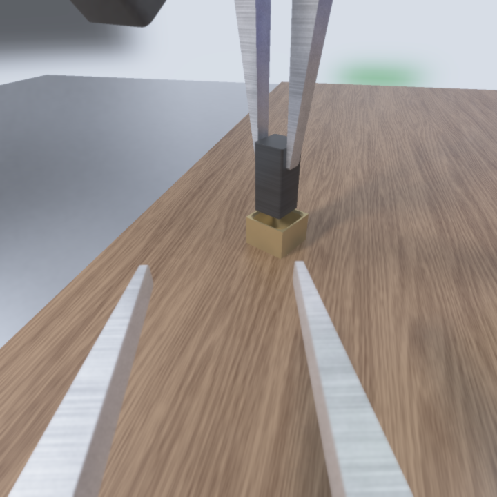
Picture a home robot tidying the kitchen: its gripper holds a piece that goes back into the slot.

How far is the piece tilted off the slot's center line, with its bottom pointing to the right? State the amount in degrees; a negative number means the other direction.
0
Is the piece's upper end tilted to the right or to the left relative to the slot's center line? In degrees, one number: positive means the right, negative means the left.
0
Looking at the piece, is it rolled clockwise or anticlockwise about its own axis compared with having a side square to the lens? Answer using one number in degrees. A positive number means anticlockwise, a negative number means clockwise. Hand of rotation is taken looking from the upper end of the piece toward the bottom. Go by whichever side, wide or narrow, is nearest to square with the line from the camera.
-35
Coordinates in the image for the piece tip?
(276, 208)
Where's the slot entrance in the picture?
(277, 215)
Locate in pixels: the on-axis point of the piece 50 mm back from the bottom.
(277, 157)
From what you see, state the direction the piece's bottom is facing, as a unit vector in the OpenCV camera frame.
[0.01, 0.81, 0.58]
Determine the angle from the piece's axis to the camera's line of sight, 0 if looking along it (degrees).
61°
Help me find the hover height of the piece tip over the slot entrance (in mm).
6.9 mm
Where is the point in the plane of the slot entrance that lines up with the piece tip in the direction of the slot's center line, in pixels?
(275, 214)
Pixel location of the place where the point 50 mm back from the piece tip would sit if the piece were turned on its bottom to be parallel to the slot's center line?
(278, 157)
